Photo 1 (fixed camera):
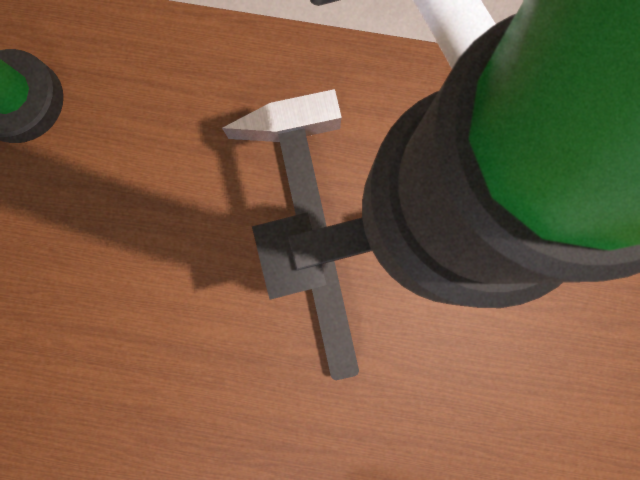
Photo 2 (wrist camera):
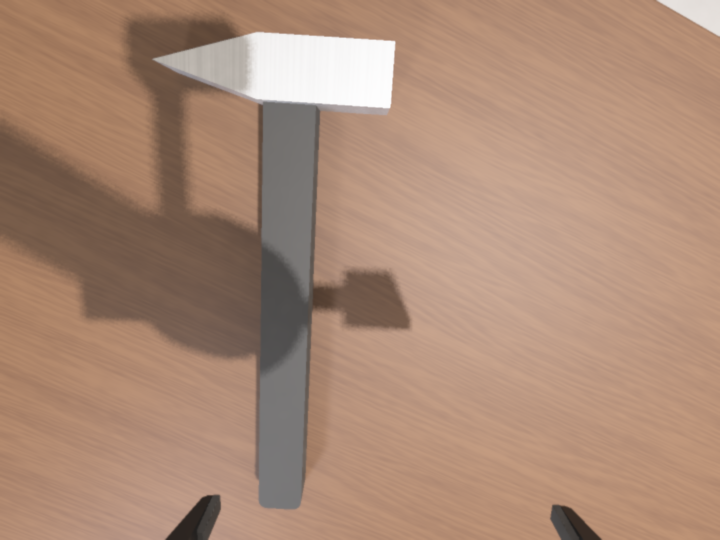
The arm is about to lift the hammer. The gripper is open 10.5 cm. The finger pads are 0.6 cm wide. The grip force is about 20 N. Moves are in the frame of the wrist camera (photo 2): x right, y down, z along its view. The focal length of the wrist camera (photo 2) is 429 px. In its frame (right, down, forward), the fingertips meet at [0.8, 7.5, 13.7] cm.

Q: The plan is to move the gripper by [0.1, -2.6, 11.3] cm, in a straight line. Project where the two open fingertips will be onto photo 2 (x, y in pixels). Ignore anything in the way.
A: [285, 352] and [466, 357]

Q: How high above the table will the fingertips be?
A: 1.0 cm

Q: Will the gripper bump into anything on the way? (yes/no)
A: yes
